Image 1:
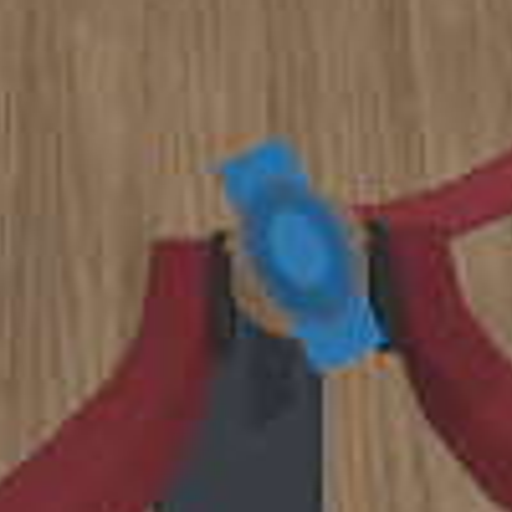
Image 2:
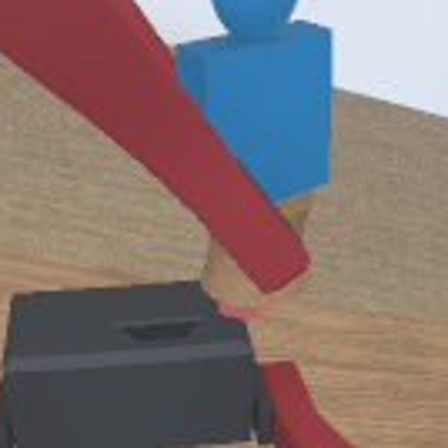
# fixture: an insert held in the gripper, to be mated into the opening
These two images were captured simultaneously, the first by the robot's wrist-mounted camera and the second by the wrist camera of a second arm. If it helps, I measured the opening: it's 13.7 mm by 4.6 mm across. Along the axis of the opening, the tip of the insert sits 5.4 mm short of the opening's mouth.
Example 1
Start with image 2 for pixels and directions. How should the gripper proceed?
Roll the insert 26° clockwise, as seen from its tail end. Shift the insert 15.2 mm to the left and 2.0 mm further from the camera. Then push it straight in.
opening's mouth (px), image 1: [270, 377]
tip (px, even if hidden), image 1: [299, 266]
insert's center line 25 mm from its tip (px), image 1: [299, 260]
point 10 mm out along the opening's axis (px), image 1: [268, 383]
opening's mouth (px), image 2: [160, 329]
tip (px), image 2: [254, 307]
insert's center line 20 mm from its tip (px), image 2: [256, 194]
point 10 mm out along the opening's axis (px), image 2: [158, 278]
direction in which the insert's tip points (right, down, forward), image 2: [0.06, 0.93, 0.37]
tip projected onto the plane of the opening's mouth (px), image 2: [254, 335]
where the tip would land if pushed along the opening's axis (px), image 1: [299, 267]
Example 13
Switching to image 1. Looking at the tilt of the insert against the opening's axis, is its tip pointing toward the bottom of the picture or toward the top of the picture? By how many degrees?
0°
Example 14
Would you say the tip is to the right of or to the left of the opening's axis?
right
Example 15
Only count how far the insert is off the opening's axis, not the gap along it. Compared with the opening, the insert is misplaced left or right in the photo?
Right
